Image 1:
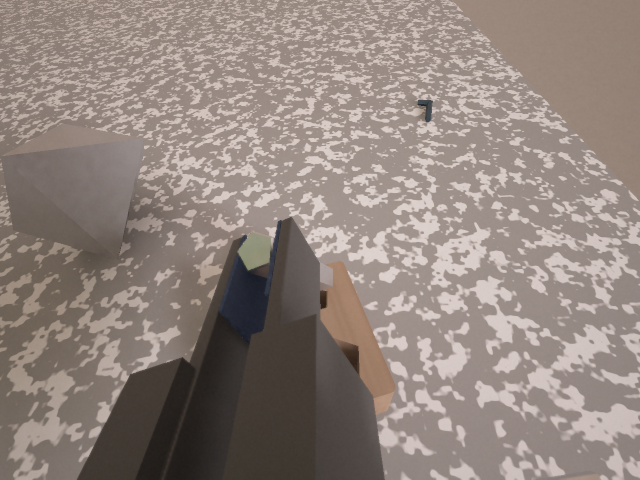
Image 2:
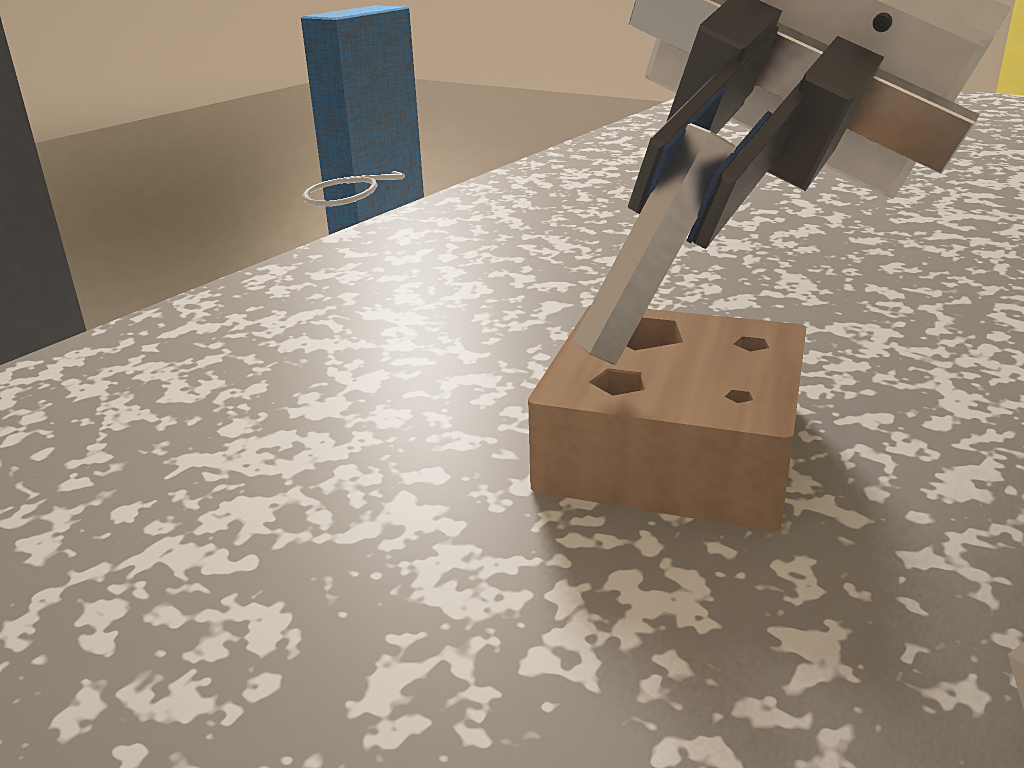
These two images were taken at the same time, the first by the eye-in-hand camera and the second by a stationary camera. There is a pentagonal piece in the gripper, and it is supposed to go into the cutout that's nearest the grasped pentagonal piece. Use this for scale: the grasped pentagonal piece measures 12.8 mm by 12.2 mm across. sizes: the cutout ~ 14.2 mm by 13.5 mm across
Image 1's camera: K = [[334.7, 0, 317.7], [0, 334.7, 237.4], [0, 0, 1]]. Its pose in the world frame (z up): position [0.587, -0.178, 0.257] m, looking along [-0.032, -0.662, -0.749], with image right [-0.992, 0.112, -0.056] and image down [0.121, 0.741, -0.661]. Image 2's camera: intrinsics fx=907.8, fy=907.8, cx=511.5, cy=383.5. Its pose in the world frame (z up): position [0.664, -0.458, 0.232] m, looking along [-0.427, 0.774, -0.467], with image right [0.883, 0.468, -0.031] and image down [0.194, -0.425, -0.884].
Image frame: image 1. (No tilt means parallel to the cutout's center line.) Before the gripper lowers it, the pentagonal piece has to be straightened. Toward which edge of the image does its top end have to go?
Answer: Right
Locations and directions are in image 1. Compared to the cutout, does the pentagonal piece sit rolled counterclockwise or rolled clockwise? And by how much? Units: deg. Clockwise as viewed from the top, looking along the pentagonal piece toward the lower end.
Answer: 5° clockwise
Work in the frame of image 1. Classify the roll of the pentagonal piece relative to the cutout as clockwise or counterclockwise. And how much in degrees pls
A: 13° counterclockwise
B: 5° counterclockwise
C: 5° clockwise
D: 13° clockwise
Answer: C
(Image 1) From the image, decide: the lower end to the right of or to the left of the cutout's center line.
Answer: Right
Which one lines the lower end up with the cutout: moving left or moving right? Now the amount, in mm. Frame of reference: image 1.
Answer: 5 mm left
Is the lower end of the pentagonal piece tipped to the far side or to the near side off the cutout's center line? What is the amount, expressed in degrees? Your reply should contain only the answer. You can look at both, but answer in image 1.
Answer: 24° to the far side
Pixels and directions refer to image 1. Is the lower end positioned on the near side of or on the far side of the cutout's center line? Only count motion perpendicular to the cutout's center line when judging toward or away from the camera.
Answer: Far side
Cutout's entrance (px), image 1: [313, 298]
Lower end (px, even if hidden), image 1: [321, 278]
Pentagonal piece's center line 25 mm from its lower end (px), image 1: [300, 269]
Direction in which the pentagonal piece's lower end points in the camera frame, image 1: [0.34, 0.24, 0.91]
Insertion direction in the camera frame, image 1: [0.06, 0.66, 0.75]
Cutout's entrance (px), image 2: [619, 381]
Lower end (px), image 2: [595, 352]
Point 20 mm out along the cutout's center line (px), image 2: [621, 310]
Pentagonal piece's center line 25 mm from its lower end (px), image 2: [643, 265]
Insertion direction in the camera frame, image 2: [0.03, 0.88, 0.47]
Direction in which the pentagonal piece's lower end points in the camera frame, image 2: [-0.45, 0.86, 0.25]
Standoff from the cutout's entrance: 9 mm
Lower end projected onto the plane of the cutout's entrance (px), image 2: [594, 385]
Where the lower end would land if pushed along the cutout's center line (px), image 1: [322, 289]
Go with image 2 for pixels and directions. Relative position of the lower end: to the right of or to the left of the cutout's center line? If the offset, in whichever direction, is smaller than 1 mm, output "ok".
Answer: Left
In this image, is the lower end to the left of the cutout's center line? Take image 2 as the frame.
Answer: Yes
